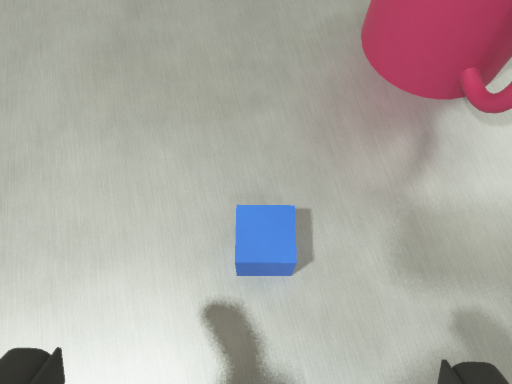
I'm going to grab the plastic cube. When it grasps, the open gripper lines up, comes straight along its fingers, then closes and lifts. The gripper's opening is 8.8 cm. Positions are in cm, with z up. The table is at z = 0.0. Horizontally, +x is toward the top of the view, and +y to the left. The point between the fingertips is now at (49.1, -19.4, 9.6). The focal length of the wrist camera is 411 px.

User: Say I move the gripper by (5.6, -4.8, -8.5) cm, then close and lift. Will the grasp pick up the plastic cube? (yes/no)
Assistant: no
